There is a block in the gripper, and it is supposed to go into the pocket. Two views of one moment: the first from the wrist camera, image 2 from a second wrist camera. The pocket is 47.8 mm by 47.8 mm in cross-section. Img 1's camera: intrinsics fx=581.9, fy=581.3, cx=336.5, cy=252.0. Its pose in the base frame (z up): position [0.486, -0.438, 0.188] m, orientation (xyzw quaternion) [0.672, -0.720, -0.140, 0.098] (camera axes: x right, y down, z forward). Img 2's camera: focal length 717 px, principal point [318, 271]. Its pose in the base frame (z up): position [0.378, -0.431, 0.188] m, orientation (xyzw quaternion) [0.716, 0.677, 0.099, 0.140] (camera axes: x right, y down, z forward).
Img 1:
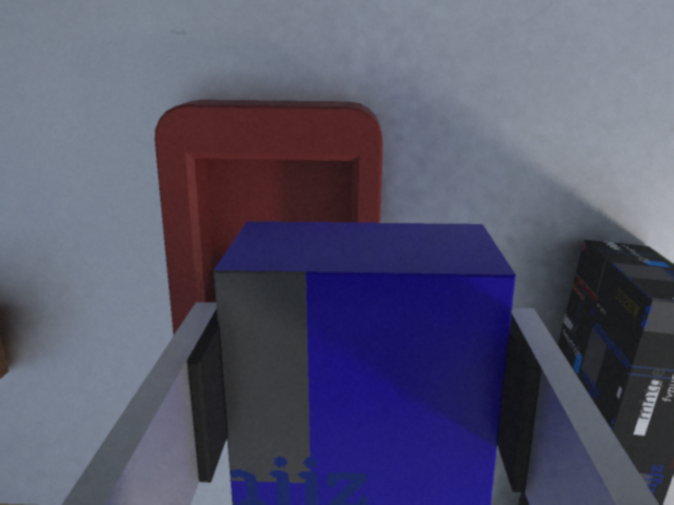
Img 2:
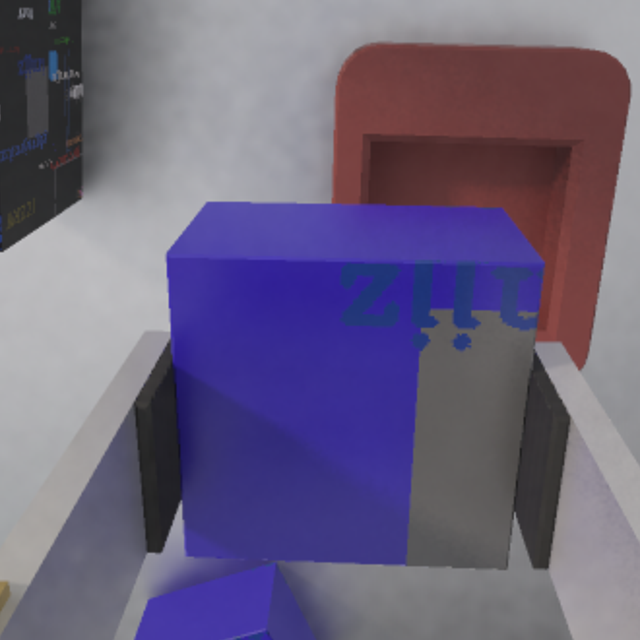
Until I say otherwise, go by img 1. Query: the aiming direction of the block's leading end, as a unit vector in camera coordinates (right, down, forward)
[0.05, -0.33, 0.94]
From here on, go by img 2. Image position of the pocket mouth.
[463, 242]
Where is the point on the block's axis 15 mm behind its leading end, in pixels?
[349, 379]
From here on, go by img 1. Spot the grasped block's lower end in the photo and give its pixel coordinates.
[362, 327]
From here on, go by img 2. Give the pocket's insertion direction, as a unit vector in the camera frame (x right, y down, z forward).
[0.05, -0.33, 0.94]
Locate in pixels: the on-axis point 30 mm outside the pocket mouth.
[484, 285]
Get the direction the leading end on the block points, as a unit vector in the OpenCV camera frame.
[0.05, -0.33, 0.94]
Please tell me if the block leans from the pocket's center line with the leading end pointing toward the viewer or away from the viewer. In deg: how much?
0.0°
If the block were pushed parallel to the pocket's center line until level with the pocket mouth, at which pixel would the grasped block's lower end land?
[351, 237]
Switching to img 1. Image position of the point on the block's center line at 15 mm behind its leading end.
[361, 363]
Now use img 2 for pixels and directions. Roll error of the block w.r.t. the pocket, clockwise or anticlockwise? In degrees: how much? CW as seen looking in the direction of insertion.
Anticlockwise, 0.6°
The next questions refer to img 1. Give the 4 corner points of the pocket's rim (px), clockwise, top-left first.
[192, 159], [352, 162], [349, 309], [203, 305]
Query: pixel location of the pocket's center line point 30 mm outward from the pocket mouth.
[257, 272]
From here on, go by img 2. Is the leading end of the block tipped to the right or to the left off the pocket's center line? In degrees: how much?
0.0°
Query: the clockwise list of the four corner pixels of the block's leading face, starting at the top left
[207, 200], [501, 207], [476, 459], [218, 450]
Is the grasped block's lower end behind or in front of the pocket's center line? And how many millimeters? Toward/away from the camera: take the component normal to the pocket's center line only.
In front, 8 mm
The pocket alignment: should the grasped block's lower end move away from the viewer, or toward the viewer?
Away
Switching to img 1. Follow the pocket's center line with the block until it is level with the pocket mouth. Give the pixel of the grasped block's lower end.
[363, 240]
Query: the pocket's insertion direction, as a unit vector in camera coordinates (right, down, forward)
[0.05, -0.33, 0.94]
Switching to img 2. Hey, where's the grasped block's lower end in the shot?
[349, 337]
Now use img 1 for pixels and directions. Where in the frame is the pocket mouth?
[274, 237]
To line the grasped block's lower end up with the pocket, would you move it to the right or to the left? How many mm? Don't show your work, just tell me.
Left, 27 mm
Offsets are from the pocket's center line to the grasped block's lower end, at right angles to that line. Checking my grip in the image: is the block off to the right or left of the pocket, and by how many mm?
Right, 27 mm
